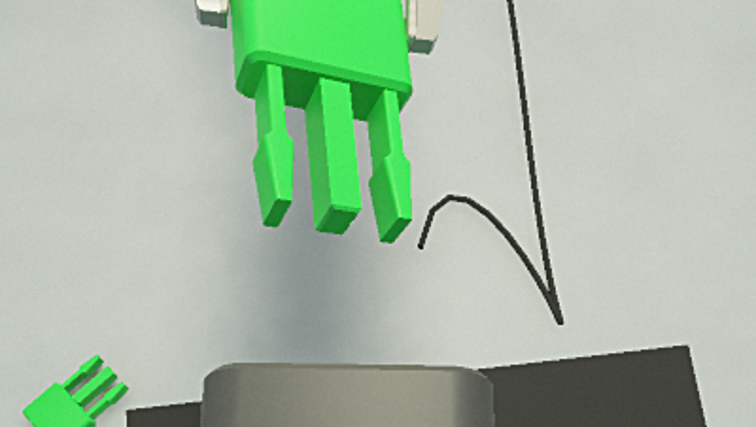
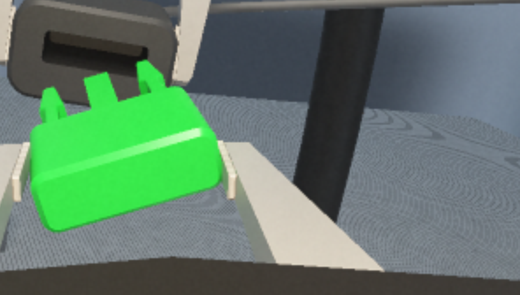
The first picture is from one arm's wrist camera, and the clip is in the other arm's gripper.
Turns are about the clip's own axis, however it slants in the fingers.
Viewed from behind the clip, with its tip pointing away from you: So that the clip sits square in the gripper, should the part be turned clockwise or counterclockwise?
clockwise
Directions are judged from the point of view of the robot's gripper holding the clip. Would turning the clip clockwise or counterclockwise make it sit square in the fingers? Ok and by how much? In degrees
clockwise, 14°
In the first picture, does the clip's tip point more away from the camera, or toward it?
toward
